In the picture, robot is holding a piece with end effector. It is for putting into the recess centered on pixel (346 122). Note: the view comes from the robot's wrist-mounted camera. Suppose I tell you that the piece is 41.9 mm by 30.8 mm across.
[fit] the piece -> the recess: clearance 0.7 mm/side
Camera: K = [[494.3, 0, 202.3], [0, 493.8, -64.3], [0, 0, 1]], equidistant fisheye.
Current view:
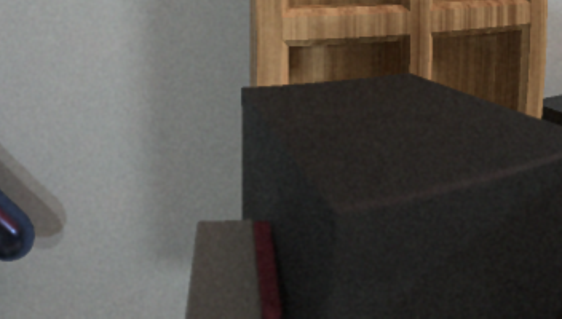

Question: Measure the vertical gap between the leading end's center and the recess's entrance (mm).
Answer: 44.7 mm
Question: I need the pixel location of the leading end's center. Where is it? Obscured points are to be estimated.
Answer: (326, 191)
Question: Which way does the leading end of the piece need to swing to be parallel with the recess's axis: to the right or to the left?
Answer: right
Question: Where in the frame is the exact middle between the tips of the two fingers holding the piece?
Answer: (378, 242)
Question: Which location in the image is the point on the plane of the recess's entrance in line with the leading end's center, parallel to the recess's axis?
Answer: (286, 122)
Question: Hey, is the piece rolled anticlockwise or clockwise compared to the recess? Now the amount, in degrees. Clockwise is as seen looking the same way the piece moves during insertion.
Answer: anticlockwise, 1°
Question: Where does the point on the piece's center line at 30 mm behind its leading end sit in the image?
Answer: (396, 278)
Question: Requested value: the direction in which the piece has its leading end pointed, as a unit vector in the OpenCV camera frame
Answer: [-0.08, 0.08, 0.99]
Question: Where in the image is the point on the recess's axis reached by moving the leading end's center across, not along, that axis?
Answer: (410, 186)
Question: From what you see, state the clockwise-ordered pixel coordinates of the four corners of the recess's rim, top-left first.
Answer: (289, 47), (403, 41), (395, 187), (286, 198)
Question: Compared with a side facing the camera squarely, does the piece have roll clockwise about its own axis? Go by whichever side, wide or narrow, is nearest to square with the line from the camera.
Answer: yes
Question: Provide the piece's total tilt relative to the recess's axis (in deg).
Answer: 5°
